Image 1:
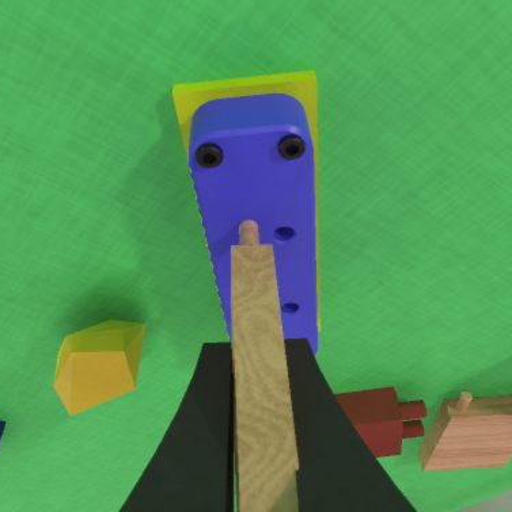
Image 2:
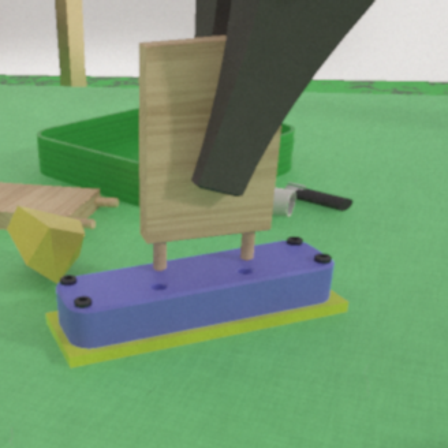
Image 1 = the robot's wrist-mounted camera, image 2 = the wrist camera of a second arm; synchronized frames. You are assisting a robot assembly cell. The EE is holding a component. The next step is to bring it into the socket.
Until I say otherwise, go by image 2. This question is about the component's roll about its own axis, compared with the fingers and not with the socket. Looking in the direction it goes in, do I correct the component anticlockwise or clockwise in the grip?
anticlockwise
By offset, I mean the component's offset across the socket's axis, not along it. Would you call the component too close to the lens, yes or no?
No
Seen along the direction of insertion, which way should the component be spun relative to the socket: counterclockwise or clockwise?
It should be spun counterclockwise.
